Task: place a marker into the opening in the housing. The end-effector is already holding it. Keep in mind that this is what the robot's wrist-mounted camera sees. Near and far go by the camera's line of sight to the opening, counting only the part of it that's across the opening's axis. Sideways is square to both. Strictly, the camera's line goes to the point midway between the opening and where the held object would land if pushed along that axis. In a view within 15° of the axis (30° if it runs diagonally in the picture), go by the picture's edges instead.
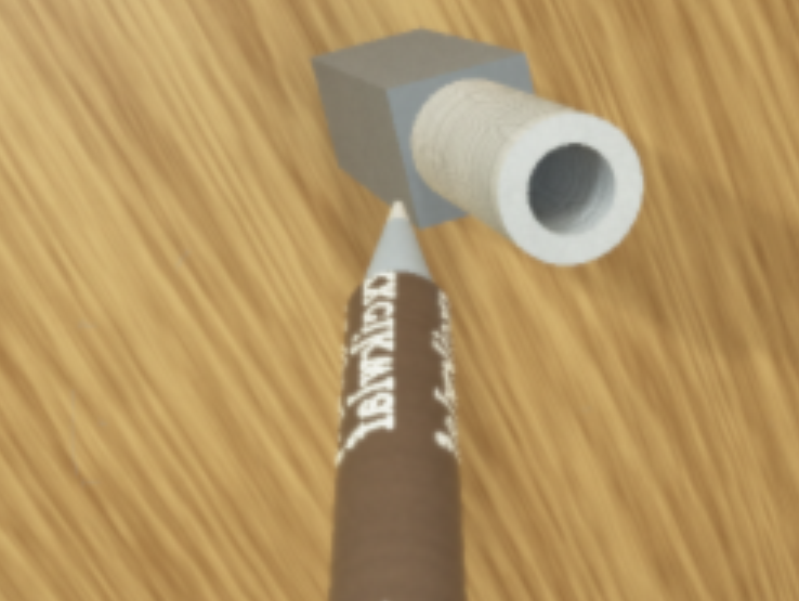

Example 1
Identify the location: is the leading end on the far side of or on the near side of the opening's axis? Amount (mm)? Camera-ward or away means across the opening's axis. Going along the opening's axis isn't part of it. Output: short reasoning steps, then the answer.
Leading end at (398,205), opening at (572,189)
Gap along the axis ≈ 2.7 mm
Pushed straight in, it lands at (393,201)
Its miss has a component of 146.8 px to the near side
Scale that way ≈ 6.63 px/mm
Offset = 146.8 / 6.63 = 22.1 mm
Final answer: 22.1 mm to the near side
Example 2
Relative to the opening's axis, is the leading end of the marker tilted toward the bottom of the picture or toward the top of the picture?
up
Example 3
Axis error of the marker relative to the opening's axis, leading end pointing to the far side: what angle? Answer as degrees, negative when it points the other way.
4
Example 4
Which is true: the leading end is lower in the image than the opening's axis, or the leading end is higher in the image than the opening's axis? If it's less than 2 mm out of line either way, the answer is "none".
lower
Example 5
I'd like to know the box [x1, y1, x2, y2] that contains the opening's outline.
[527, 143, 615, 235]
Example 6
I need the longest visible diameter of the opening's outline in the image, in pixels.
94
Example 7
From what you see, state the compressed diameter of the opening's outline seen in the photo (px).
87
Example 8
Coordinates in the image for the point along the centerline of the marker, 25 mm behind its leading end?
(398,298)
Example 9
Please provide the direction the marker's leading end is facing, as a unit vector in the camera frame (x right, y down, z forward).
[0.00, -0.68, 0.74]
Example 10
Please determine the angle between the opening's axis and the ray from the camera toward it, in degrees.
24
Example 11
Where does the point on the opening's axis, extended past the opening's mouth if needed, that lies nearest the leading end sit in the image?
(578,193)
